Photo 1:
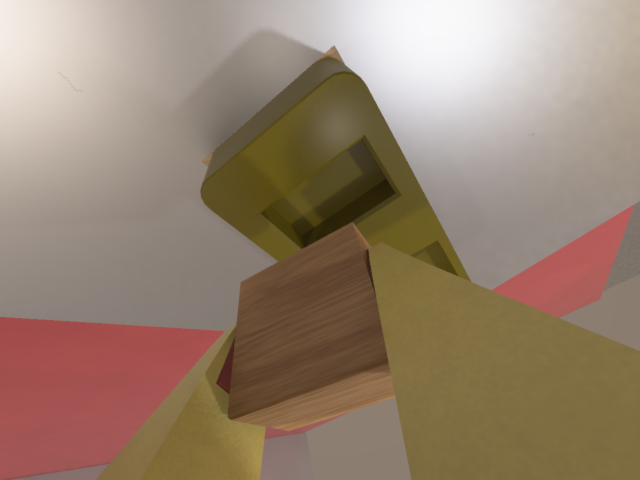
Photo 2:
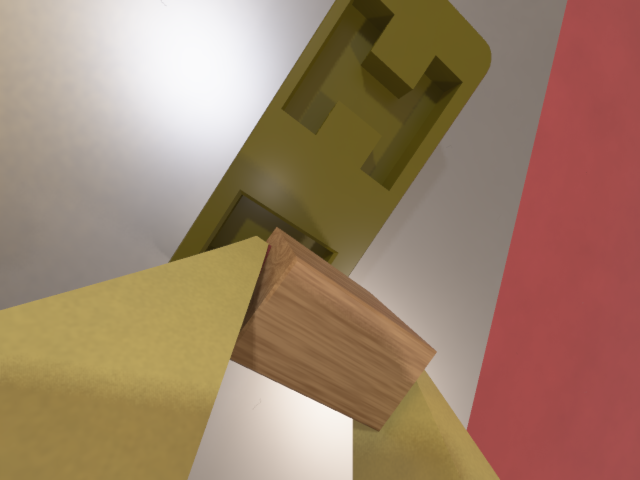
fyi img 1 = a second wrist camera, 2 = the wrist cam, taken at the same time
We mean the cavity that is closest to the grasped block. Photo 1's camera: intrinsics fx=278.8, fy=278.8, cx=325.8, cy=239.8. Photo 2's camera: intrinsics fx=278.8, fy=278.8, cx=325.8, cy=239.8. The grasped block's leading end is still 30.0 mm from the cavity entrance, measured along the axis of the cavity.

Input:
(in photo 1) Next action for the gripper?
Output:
Swing the grasped block's back end 2° right and 4° closer to the camera, pivoting on its leading end. Roll it 3° counterclockwise, as seen from its back end. Shift the grasped block 13.4 mm right and 7.1 mm closer to the camera. Then guide it straight in.
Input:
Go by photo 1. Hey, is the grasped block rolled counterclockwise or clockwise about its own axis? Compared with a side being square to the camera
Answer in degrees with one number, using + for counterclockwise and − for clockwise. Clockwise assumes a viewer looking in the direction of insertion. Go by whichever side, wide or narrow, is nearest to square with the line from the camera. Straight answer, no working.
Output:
28
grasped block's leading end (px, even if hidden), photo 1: (313, 271)
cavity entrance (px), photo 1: (330, 205)
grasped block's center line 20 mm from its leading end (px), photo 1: (319, 317)
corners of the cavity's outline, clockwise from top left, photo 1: (260, 215), (363, 140), (397, 195), (305, 254)
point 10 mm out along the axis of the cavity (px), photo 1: (334, 218)
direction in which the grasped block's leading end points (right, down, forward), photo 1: [-0.14, -0.70, 0.70]
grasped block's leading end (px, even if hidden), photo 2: (306, 288)
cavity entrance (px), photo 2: (272, 253)
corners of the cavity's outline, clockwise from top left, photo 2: (241, 194), (334, 253), (299, 305), (203, 252)
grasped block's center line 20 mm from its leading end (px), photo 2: (317, 309)
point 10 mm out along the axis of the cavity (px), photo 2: (272, 258)
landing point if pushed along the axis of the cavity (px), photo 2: (298, 267)
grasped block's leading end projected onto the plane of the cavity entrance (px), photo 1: (304, 224)
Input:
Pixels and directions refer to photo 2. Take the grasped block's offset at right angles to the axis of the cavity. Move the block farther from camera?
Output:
No
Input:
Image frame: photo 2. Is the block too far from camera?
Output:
Yes
